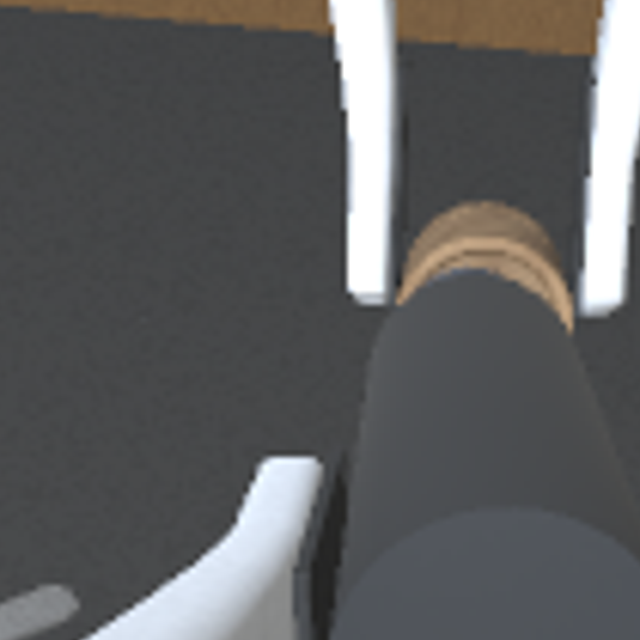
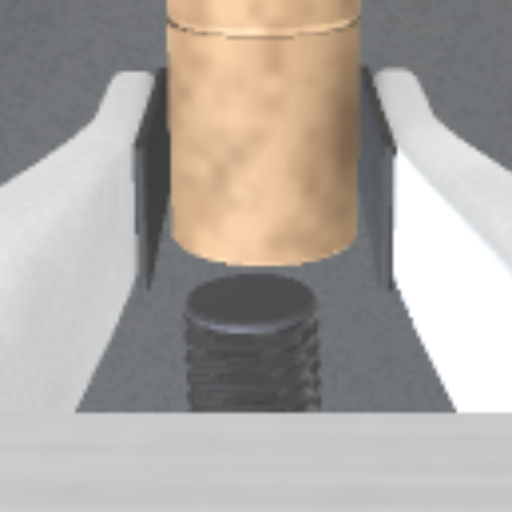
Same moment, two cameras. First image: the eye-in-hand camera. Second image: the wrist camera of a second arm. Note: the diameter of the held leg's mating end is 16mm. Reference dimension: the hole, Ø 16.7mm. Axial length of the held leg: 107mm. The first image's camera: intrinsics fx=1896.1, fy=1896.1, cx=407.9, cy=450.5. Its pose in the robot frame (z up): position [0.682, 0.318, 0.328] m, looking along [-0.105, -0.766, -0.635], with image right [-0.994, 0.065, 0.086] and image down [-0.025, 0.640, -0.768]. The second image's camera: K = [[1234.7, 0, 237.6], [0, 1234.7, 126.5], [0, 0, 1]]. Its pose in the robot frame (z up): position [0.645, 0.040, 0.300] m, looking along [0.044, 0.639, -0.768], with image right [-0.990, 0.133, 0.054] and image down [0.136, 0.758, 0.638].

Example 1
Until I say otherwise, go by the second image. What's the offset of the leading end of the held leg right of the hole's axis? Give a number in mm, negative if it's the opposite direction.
-2
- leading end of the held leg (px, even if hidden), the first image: (469, 334)
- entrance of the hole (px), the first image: (484, 326)
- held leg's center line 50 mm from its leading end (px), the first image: (481, 442)
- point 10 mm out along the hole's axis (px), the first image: (484, 343)
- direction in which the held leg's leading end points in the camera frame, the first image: [0.01, -0.25, 0.97]
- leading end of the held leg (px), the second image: (250, 296)
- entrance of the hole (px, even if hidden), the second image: (264, 233)
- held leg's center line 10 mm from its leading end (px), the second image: (253, 376)
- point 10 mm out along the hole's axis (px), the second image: (265, 314)
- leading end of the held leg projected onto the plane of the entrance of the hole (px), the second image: (249, 234)
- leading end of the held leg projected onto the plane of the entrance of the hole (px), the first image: (470, 321)
